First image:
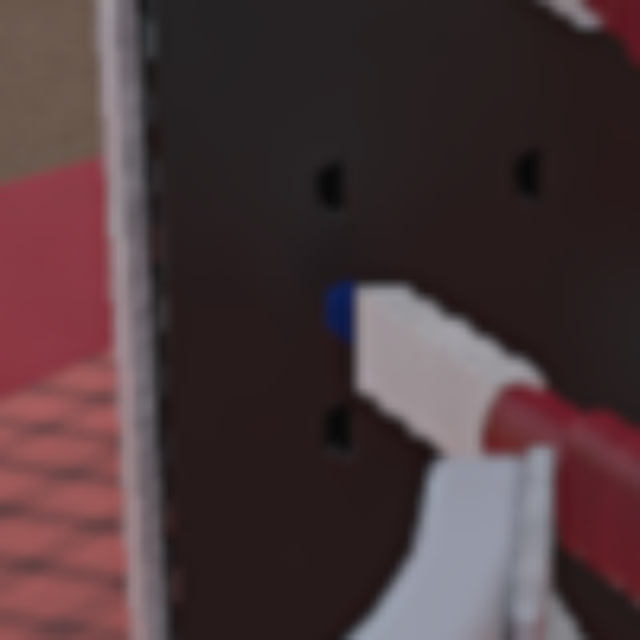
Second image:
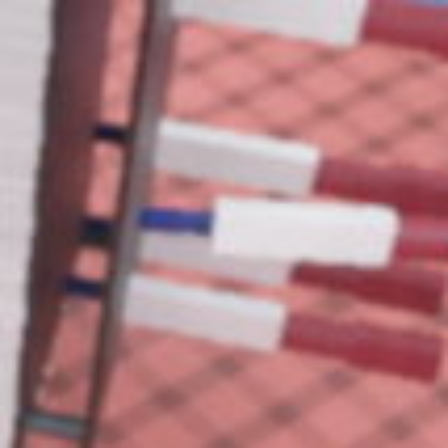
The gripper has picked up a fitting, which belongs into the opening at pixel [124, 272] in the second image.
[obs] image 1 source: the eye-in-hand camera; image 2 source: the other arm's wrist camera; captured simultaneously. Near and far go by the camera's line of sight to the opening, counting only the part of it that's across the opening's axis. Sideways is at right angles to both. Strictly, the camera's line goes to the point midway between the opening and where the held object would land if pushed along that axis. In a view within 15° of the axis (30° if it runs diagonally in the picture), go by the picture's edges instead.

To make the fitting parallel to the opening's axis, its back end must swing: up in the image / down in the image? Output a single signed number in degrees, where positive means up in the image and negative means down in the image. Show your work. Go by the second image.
Tip at (137, 220)
50 mm back along its center line: (440, 241)
If it were straight, that would be at (443, 280)
The difference has a component of 38.9 px up in the image
At about 6.23 px/mm, that's 38.9 / 6.23 = 6.2 mm
Its back end leans asin(6.2 / 50) = 7° that way, so its tip points down in the image
=> -7

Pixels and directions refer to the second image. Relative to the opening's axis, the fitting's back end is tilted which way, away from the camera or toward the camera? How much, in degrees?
8° away

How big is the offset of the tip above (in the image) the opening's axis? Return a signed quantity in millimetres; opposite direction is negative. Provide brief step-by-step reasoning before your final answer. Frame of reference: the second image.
Tip at (137, 220), opening at (124, 272)
Gap along the axis ≈ 0.9 mm
Pushed straight in, it lands at (132, 219)
Its miss has a component of 53.8 px up in the image
Scale that way ≈ 6.01 px/mm
Offset = 53.8 / 6.01 = 9.0 mm
=> 9.0

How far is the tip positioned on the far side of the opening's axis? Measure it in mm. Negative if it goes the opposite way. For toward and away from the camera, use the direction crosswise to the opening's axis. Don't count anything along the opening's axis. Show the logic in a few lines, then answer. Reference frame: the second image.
The second image: tip at (137, 220), opening at (124, 272)
The first image: tip at (332, 304), opening at (338, 429)
Let g be the gap along the axis, d the offset away from the second image's camera, and s the offset downward in the second image
s ≈ -9.0 mm
In the second image it looks 0.5 mm out along the axis: 1.0 g + 0.05 d = 0.5
In the first image it looks -10.1 mm out along the axis: 0.35 g + 0.86 d + 0.37 s = -10.1
Solving: g = 0.9 mm, d = -8.2 mm
=> -8.2

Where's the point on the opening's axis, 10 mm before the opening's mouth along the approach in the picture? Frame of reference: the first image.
(357, 464)

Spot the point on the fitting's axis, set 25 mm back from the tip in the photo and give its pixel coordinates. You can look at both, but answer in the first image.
(436, 376)

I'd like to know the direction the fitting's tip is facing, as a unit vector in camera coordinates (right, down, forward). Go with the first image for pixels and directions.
[-0.44, -0.22, 0.87]

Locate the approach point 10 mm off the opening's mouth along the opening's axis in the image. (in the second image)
(181, 284)

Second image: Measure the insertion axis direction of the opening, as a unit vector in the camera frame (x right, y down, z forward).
[-0.97, -0.20, 0.14]

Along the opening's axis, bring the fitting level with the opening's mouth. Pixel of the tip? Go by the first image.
(331, 301)

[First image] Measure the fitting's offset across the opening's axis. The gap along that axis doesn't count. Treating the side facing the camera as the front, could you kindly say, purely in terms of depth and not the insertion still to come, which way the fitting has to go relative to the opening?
Toward the back

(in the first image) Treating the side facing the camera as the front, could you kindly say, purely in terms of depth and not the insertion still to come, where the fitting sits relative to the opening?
In front of it

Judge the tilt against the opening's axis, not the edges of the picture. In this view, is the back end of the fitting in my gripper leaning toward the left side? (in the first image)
No

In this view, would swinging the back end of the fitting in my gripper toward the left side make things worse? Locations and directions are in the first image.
No
